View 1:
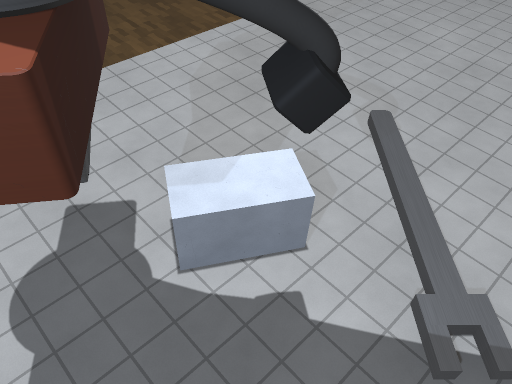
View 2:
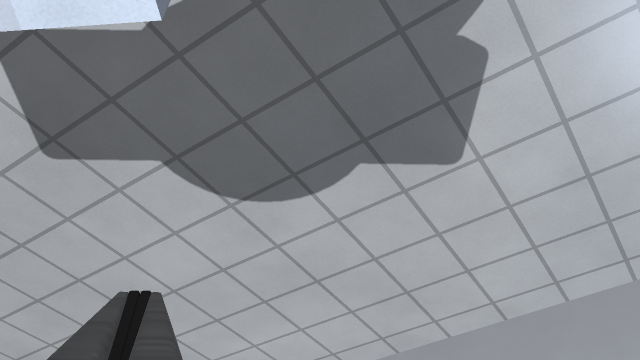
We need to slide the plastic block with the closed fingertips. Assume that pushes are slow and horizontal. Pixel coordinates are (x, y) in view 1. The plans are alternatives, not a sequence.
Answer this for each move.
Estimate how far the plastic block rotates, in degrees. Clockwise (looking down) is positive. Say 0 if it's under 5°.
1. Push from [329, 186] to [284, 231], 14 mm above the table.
14
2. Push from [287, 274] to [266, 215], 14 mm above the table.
-47
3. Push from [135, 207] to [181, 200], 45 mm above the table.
0
